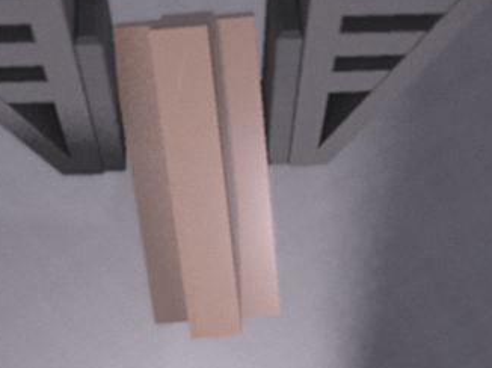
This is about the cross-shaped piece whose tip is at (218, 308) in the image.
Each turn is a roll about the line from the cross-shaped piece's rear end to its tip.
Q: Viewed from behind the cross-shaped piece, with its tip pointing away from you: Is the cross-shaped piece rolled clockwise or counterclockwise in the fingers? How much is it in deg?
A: Clockwise, 4 degrees
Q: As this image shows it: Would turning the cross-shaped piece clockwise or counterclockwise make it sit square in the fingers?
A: Counterclockwise
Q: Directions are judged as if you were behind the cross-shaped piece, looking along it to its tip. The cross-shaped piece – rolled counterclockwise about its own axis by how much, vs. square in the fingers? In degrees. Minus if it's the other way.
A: -4
